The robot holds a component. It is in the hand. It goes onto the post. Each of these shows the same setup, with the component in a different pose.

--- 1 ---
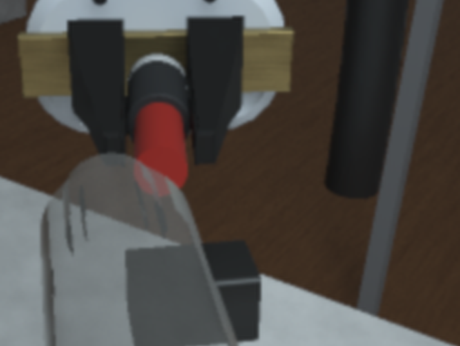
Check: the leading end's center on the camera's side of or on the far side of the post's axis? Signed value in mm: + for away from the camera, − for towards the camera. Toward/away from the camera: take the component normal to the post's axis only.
1.0
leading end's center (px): (109, 195)

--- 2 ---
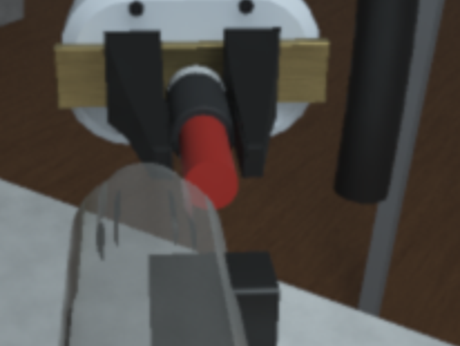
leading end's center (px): (144, 205)

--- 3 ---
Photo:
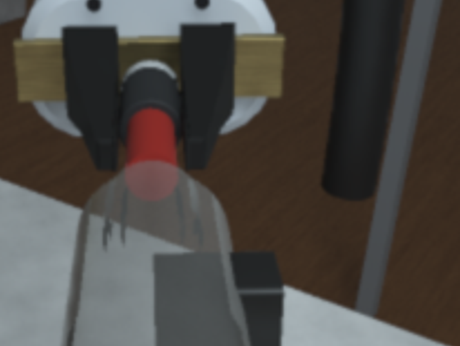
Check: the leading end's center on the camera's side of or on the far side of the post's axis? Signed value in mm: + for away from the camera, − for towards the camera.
0.0
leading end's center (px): (152, 202)

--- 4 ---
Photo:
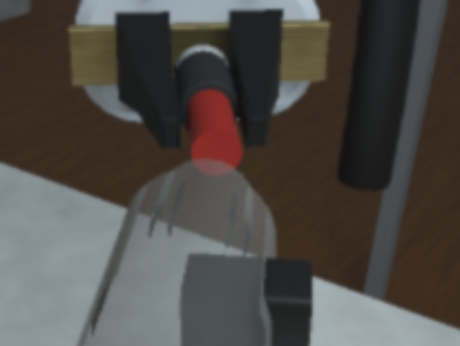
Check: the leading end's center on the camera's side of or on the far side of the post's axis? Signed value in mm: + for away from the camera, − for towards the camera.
-0.9
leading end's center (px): (206, 201)

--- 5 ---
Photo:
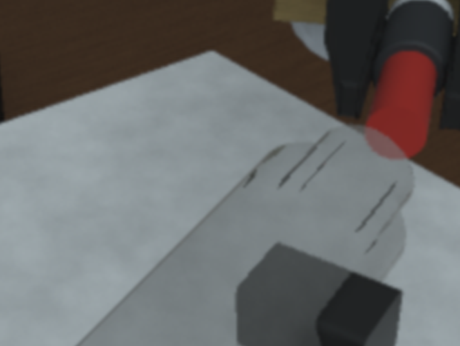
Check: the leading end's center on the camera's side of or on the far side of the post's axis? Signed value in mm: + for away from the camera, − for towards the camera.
1.5
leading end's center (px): (364, 169)

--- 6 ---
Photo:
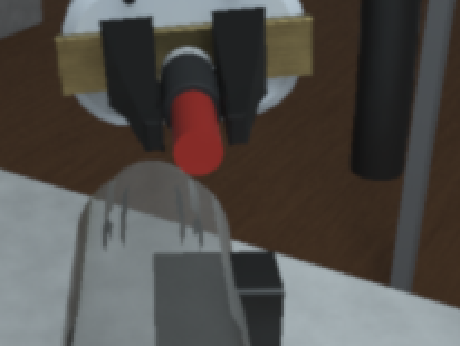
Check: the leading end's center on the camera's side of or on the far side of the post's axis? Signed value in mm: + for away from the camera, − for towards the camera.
-1.6
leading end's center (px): (152, 202)

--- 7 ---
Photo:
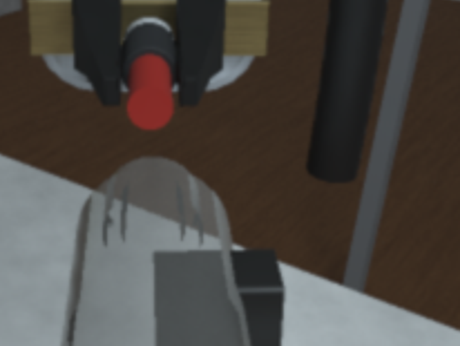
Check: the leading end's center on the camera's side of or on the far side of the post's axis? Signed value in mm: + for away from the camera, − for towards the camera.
1.9
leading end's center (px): (152, 198)

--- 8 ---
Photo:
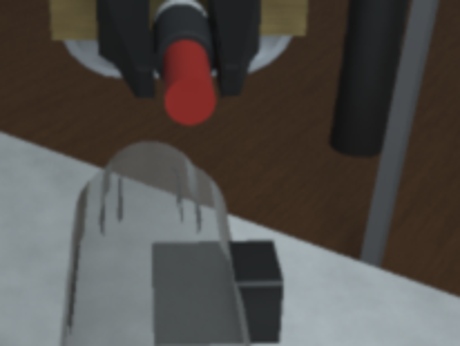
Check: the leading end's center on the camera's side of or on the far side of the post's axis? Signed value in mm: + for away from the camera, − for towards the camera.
5.7
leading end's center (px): (149, 183)
